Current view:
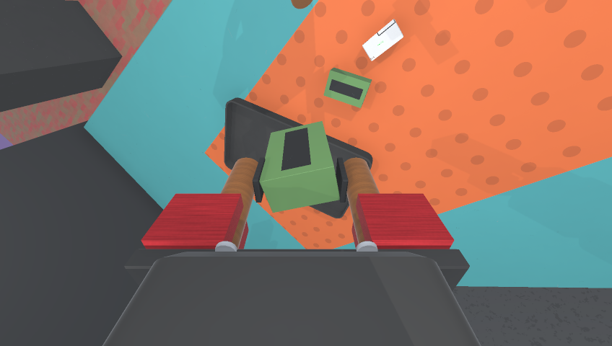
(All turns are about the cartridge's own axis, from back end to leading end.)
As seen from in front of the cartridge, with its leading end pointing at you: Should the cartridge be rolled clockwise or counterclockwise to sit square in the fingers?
Counterclockwise

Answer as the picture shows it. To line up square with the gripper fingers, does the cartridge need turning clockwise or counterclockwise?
Clockwise

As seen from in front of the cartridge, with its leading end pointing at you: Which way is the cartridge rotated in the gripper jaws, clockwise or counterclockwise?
Clockwise
